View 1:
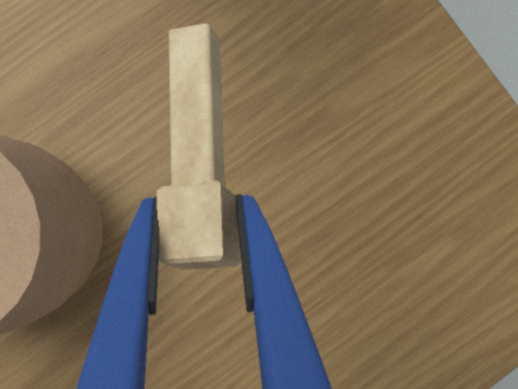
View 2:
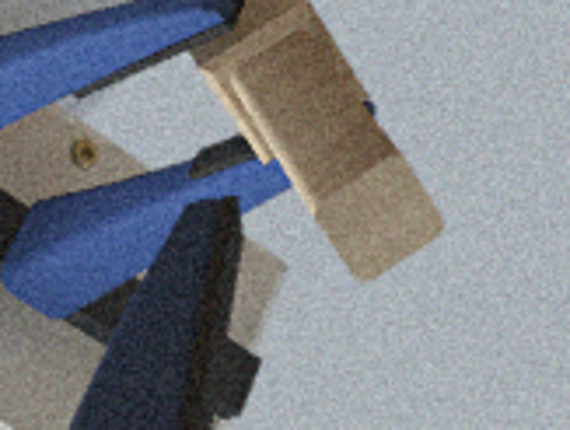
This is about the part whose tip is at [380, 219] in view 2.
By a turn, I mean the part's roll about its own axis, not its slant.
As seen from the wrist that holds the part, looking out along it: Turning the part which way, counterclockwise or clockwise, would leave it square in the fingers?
clockwise
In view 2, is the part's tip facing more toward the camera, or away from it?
toward
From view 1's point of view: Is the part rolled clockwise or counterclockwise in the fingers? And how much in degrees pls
counterclockwise, 18°
